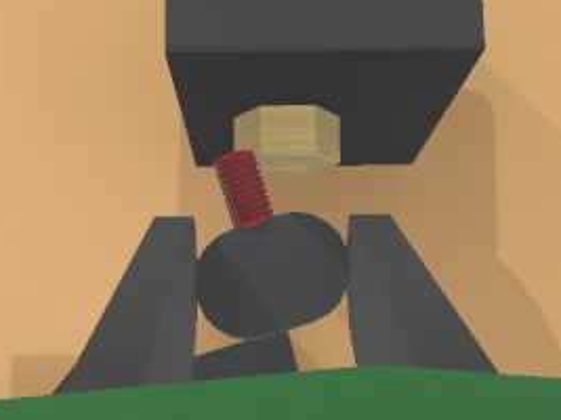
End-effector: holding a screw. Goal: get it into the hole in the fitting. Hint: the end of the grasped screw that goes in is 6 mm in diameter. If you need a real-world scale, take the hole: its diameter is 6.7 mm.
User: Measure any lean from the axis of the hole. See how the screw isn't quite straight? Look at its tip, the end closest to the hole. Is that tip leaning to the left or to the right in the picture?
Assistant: Left
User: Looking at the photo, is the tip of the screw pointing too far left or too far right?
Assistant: It's pointing too far left.
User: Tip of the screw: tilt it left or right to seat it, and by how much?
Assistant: Right by 17°
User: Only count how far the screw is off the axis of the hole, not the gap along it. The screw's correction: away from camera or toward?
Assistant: Away from the camera.
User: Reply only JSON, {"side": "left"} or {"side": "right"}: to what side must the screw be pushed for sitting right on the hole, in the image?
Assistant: {"side": "right"}
